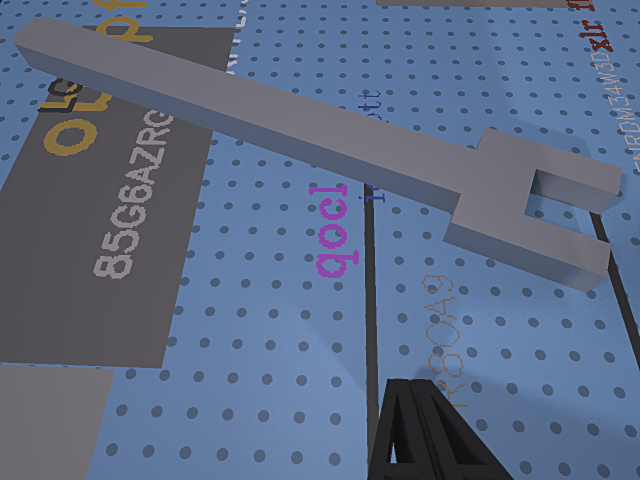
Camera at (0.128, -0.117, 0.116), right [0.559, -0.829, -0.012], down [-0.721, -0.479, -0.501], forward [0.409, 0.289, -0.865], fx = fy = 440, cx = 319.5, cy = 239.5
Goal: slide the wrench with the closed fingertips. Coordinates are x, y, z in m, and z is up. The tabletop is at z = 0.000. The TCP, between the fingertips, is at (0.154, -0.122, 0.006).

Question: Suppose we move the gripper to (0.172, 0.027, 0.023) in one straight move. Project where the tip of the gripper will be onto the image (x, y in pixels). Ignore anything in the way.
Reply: (26, 70)

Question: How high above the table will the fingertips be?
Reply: 0.023 m

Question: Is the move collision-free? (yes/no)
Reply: yes
